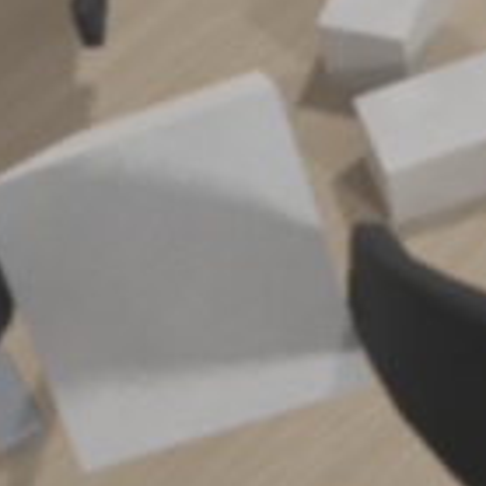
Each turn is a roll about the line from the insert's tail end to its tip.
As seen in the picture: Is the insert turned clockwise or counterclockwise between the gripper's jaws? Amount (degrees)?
19.0° counterclockwise
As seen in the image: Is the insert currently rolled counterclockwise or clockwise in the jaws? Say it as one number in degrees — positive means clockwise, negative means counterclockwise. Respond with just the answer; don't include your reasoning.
-19.0
